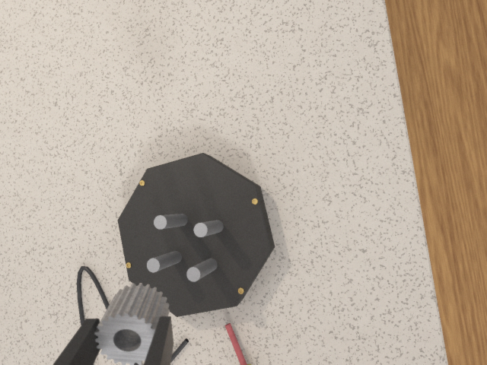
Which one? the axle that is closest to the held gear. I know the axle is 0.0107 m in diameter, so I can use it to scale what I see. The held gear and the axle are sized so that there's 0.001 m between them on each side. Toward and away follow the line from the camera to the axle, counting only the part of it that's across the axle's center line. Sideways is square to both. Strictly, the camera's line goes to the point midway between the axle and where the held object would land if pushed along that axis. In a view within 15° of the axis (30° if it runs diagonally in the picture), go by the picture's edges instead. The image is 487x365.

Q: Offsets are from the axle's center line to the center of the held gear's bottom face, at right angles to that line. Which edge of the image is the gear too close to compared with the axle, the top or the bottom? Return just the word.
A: bottom
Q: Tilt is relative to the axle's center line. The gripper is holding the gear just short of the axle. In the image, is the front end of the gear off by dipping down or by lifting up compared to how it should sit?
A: up
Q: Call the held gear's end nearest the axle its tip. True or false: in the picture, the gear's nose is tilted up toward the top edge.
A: True
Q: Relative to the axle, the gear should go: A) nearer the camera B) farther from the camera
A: A
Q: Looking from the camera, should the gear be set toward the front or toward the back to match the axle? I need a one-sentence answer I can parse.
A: It should be set toward the front.
